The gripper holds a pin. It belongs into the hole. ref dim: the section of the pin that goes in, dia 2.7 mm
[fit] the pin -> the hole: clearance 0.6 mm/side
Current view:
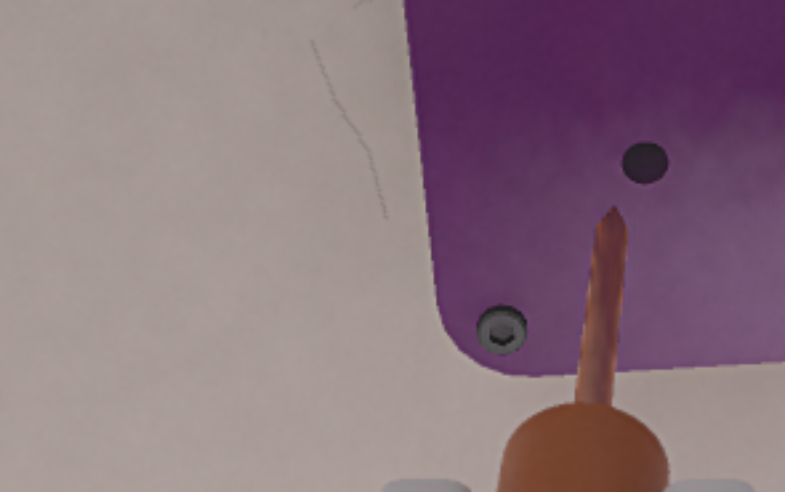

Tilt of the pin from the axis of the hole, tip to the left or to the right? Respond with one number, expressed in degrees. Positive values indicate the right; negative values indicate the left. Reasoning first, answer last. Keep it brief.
Tip at x=614, y=208
30 mm back along its center line: x=591, y=415
If it were straight, that would be at x=624, y=403
The difference has a component of 33.8 px to the left
At about 14.44 px/mm, that's 33.8 / 14.44 = 2.3 mm
Its rear end leans asin(2.3 / 30) = 4° that way, so its tip points to the right
Answer: 4
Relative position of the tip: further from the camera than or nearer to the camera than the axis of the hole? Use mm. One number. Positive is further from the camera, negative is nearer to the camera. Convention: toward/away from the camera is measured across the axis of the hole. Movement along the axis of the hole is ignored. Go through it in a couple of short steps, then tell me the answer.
Tip at x=614, y=208, hole at x=645, y=163
Gap along the axis ≈ 6.7 mm
Pushed straight in, it lands at x=612, y=172
Its miss has a component of 6.7 px further from the camera
Scale that way ≈ 10.81 px/mm
Offset = 6.7 / 10.81 = 0.6 mm
Answer: 0.6
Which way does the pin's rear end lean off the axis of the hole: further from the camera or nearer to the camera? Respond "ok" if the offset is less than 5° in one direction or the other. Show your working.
Tip at x=614, y=208
30 mm back along its center line: x=591, y=415
If it were straight, that would be at x=624, y=403
The difference has a component of 10.6 px further from the camera
At about 12.27 px/mm, that's 10.6 / 12.27 = 0.9 mm
Its rear end leans asin(0.9 / 30) = 2° that way, so its tip points nearer to the camera
Answer: ok
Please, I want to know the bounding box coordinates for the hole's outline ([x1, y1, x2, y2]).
[621, 141, 668, 184]
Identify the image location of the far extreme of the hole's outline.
x=646, y=184
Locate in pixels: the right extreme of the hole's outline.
x=668, y=161
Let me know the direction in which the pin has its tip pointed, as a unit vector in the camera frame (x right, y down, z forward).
[0.08, -0.52, 0.85]
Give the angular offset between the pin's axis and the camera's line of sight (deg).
29
